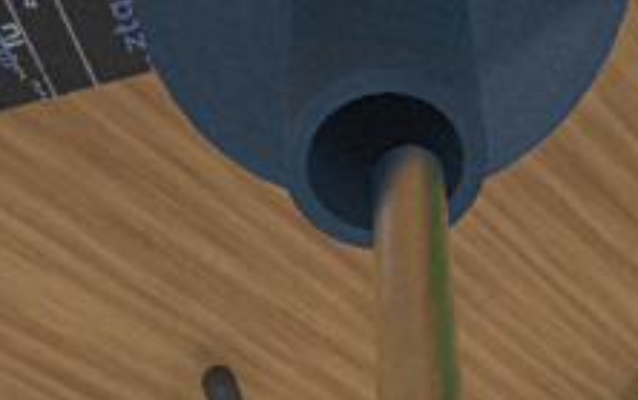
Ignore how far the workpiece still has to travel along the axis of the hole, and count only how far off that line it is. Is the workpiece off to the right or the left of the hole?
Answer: It's off to the right.

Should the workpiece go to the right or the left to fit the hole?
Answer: It should go to the left.

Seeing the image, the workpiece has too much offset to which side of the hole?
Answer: The right

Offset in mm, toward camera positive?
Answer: 1.7 mm

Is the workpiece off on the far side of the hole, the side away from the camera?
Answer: No

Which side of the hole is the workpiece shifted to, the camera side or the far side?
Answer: The camera side, 1.7 mm.
